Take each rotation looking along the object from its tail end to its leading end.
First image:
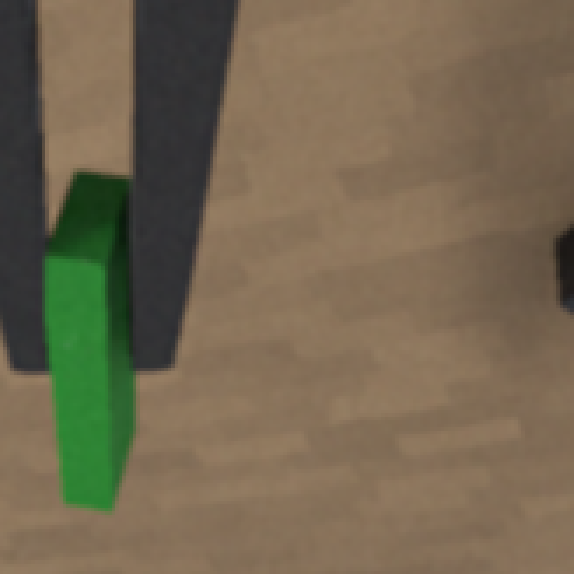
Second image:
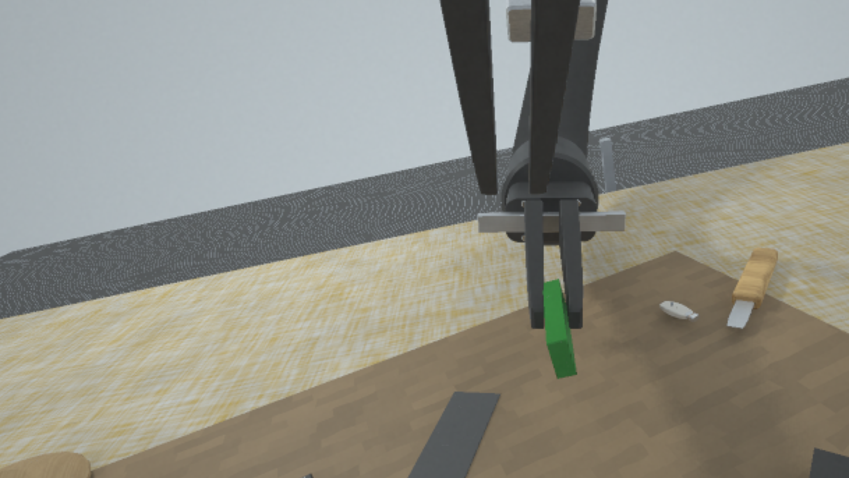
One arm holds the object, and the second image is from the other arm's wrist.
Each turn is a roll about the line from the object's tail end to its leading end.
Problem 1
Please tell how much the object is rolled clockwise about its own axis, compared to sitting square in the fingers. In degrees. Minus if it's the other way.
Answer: 14
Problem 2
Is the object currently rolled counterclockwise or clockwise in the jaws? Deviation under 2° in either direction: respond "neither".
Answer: clockwise
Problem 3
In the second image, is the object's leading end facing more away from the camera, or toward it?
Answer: toward
